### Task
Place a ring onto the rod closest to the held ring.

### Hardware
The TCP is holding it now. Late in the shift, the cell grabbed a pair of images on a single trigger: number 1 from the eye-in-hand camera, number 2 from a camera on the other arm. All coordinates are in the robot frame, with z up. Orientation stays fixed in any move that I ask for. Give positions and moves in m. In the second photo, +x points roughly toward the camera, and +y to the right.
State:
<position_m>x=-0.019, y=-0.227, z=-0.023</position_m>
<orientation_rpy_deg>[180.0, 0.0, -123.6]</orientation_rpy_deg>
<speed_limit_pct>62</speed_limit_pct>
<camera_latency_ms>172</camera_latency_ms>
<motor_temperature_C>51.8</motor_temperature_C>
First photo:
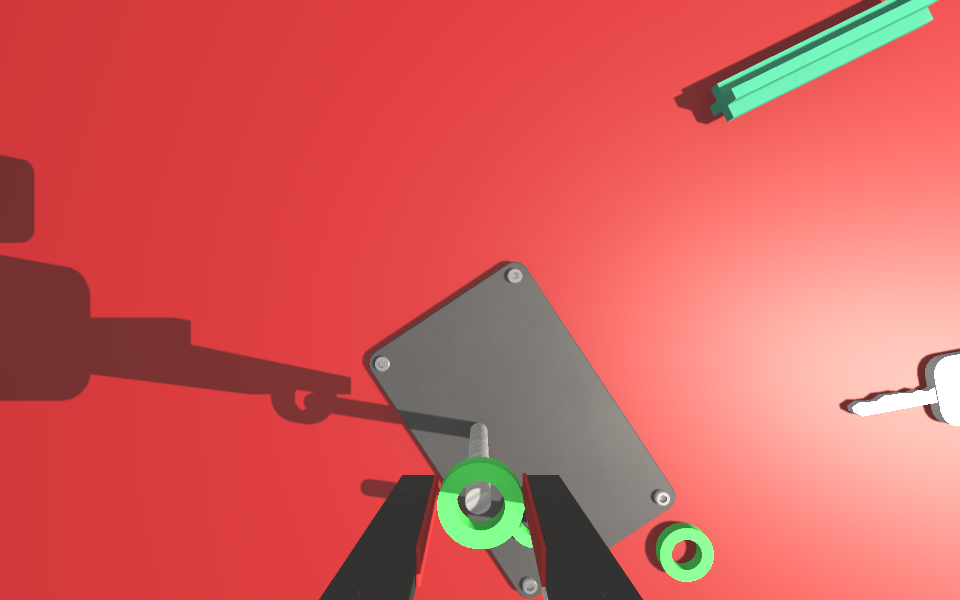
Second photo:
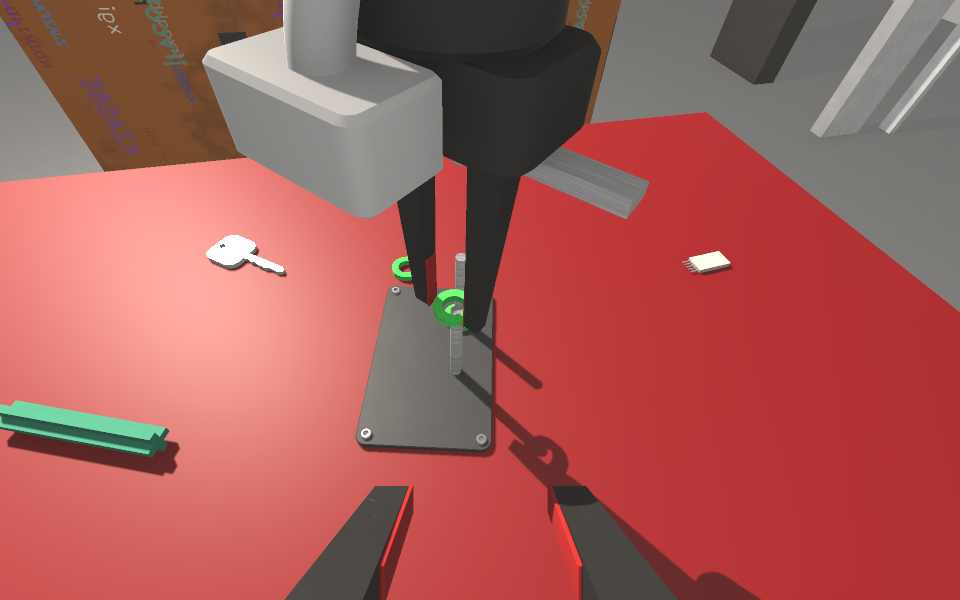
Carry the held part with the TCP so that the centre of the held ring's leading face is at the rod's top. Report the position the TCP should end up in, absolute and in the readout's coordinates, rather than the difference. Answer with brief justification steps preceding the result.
Now at x=-0.019, y=-0.227, z=-0.023
Move by x=-0.001, y=0.001, z=-0.001
x: -0.019 - 0.001 = -0.020
y: -0.227 + 0.001 = -0.226
z: -0.023 - 0.001 = -0.024
So: x=-0.020, y=-0.226, z=-0.024
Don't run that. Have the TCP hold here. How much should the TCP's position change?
x=0.000, y=0.000, z=0.000
